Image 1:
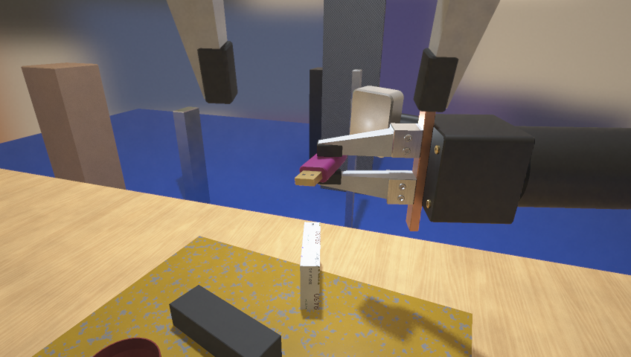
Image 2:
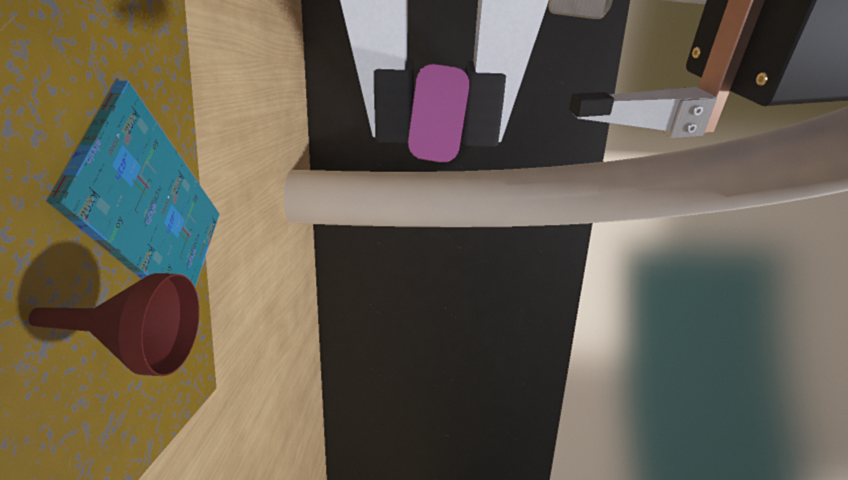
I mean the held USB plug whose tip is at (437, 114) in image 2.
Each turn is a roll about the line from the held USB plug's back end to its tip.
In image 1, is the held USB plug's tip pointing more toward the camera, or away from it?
toward
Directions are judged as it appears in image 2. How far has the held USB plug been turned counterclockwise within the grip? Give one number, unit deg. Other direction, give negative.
-6
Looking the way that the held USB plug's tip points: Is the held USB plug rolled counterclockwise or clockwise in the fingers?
clockwise
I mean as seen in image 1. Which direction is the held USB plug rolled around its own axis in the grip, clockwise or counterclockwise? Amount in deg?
6° counterclockwise
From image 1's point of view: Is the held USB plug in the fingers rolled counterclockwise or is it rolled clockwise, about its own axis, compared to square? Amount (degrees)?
6° counterclockwise
